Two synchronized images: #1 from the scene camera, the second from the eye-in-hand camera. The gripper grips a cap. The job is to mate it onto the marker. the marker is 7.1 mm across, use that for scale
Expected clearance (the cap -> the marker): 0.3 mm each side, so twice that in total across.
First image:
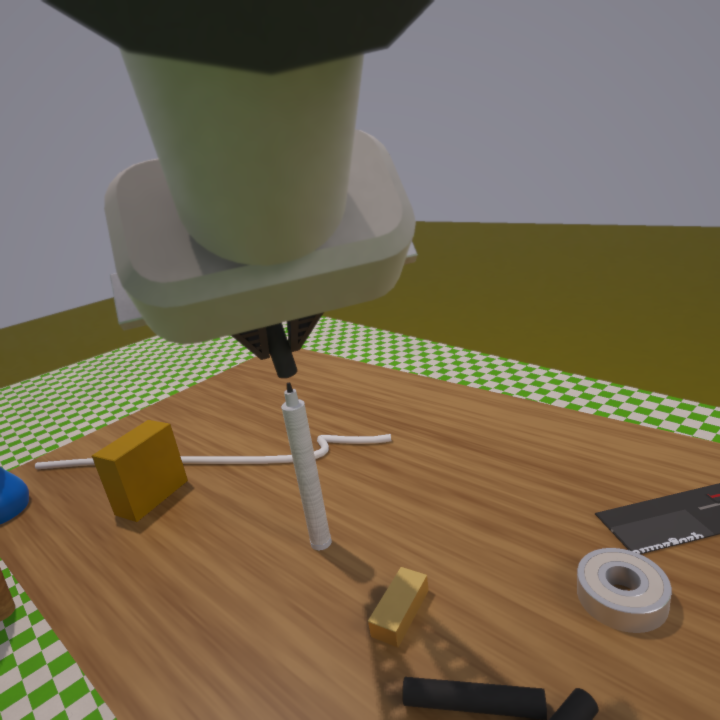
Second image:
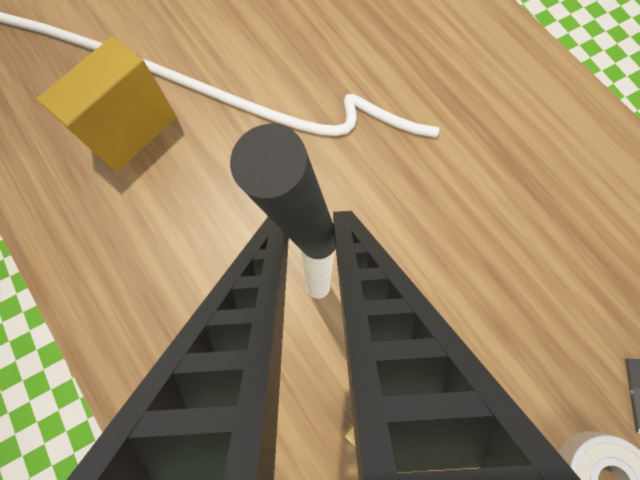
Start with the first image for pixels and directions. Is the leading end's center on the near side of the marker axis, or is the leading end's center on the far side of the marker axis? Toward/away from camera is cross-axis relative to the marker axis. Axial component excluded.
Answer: near side
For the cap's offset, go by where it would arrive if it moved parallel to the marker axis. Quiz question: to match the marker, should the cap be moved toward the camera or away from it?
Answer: Away from it
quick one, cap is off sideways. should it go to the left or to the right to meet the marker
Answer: to the left
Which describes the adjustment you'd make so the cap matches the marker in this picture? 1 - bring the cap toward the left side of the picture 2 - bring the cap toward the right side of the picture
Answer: 1
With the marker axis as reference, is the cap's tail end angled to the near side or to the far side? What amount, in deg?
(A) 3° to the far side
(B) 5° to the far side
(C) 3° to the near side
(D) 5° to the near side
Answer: D
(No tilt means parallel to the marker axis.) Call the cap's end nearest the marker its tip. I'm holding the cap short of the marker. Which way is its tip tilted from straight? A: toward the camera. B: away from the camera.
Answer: B
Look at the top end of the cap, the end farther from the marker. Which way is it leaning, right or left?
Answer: Left
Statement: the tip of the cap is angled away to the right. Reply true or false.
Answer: true
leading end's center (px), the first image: [287, 373]
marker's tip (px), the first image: [288, 383]
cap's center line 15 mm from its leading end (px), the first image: [279, 348]
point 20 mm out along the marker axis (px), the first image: [281, 348]
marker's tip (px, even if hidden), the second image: [316, 224]
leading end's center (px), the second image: [318, 240]
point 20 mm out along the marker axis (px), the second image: [316, 199]
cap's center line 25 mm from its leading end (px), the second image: [304, 218]
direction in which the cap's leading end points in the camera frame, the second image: [0.12, 0.19, 0.98]
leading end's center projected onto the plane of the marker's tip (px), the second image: [318, 248]
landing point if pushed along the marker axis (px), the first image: [290, 388]
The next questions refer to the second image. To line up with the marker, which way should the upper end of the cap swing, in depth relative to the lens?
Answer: Away from the lens
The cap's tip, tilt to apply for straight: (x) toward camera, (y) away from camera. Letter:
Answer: x
